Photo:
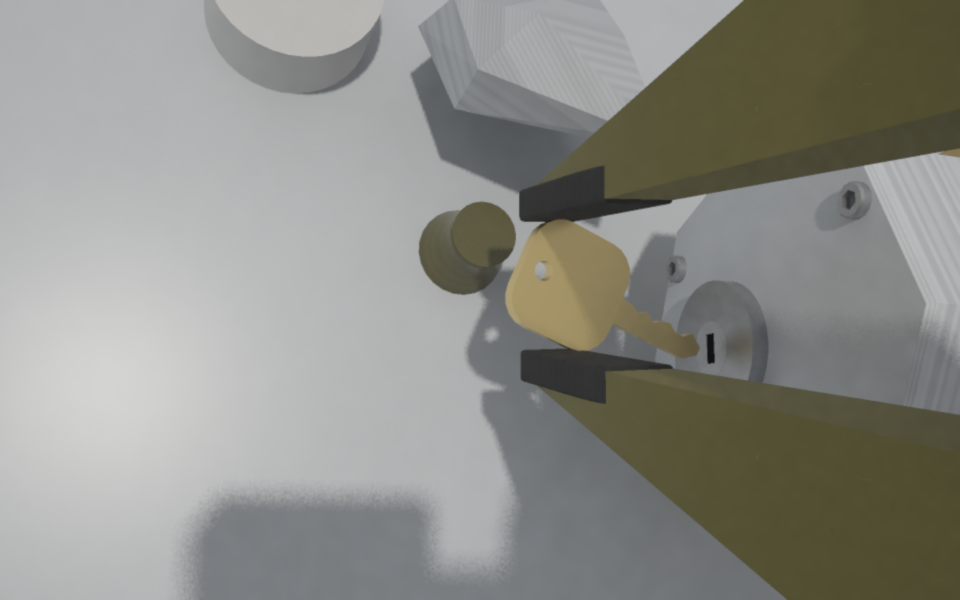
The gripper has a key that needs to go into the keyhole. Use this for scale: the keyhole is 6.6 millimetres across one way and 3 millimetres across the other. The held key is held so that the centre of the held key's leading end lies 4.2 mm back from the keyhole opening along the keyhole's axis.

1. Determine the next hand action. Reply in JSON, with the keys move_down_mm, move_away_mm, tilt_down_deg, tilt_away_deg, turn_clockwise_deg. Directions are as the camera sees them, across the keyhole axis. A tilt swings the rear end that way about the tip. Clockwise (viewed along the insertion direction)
{"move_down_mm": -0.7, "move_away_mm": 0.5, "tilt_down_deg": 21, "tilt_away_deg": 4, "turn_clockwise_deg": -11}
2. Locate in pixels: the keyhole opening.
(710, 348)
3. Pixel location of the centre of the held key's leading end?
(695, 350)
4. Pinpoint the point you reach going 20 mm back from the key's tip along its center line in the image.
(621, 313)
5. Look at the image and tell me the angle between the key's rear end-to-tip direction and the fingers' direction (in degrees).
87
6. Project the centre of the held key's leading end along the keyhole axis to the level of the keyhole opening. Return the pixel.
(711, 351)
